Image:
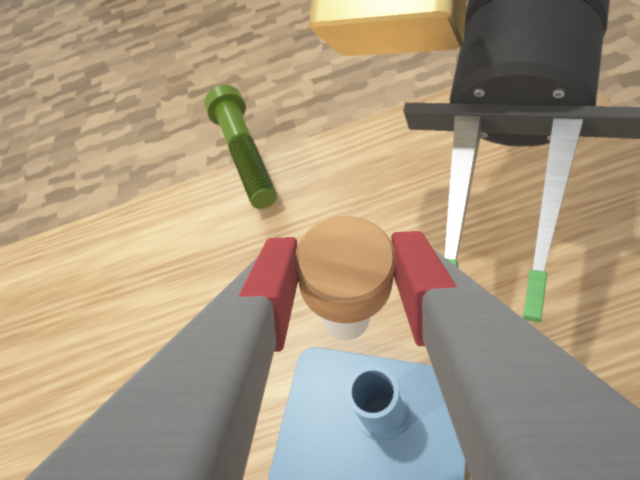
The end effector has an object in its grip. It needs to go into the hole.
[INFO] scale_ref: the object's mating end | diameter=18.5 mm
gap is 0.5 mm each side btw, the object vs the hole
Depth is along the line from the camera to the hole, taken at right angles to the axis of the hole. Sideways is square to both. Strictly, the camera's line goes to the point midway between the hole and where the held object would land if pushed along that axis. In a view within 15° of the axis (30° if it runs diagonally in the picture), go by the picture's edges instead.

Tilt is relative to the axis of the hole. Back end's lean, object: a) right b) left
a
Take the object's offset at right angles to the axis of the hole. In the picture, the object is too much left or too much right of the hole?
Too much right
